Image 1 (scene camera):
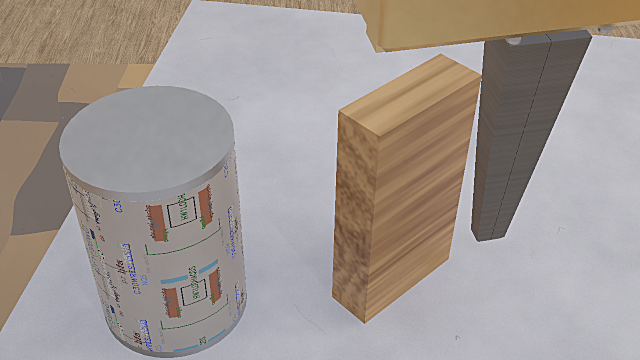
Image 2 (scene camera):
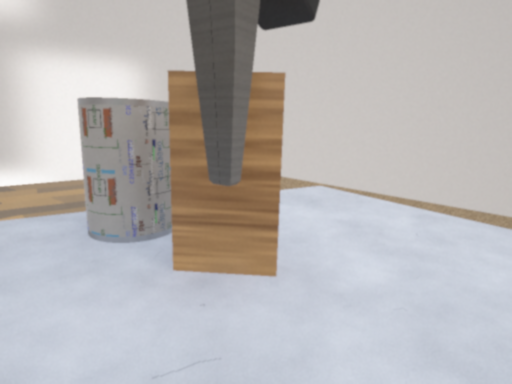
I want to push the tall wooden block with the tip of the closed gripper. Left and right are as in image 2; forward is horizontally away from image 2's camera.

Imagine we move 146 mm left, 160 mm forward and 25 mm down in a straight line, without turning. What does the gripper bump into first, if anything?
The tall wooden block
